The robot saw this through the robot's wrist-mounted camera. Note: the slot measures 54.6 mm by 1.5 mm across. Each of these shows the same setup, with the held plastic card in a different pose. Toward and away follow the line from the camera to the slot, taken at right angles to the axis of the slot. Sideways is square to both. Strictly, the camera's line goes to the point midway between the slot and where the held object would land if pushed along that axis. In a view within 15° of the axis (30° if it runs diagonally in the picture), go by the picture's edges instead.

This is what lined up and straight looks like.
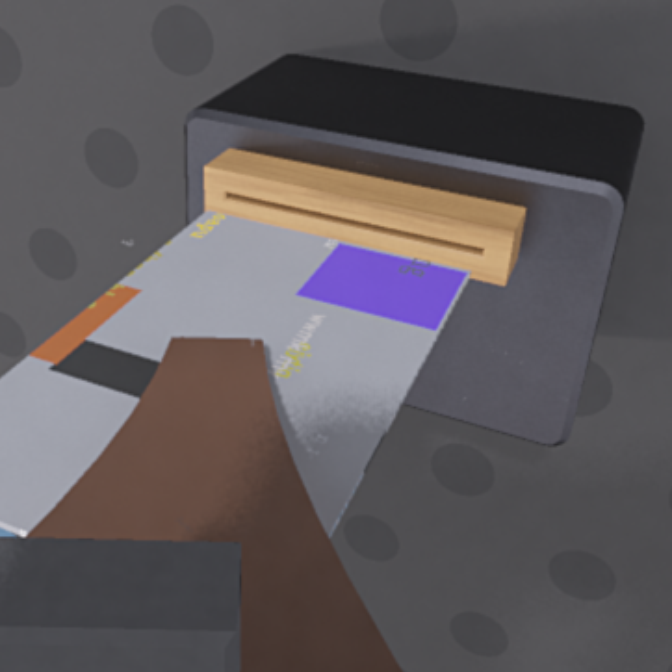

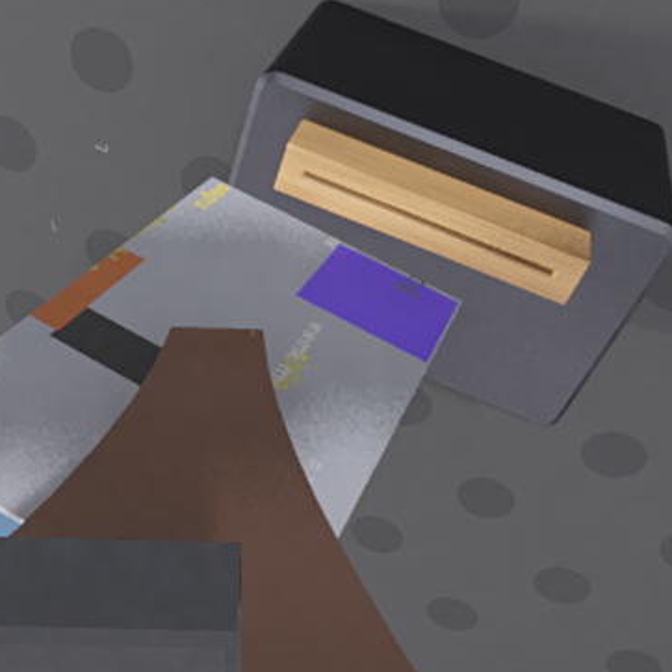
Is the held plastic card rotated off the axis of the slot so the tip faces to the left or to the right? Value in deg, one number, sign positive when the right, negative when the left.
9
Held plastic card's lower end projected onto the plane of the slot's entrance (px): (351, 197)
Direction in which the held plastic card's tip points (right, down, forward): [0.40, -0.42, 0.81]

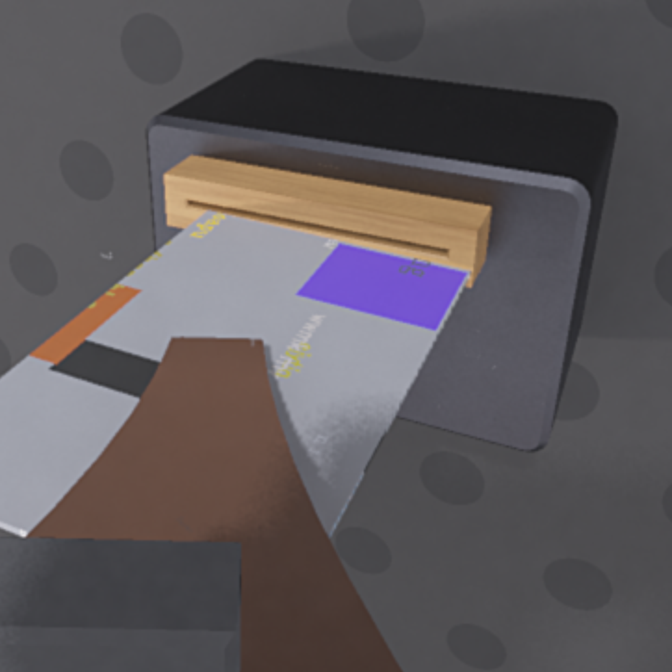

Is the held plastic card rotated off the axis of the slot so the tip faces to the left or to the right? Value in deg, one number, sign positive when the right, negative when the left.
0
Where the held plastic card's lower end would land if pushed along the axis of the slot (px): (335, 238)
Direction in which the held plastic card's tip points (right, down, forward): [0.40, -0.42, 0.81]
